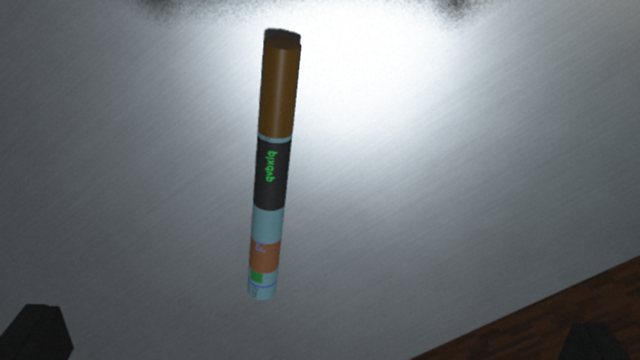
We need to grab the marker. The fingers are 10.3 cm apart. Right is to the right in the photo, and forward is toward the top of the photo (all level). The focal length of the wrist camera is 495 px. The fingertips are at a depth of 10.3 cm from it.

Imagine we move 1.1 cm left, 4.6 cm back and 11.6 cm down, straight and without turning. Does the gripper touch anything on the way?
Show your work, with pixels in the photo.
Path of the gripper's tip: (315, 334) to (299, 202)
Height above the table: 14.0 cm to 2.4 cm
Nothing is in the way.
Answer: No

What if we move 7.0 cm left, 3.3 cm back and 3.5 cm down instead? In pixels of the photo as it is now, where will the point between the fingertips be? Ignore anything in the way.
(88, 313)

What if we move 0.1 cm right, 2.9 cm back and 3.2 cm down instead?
(322, 314)
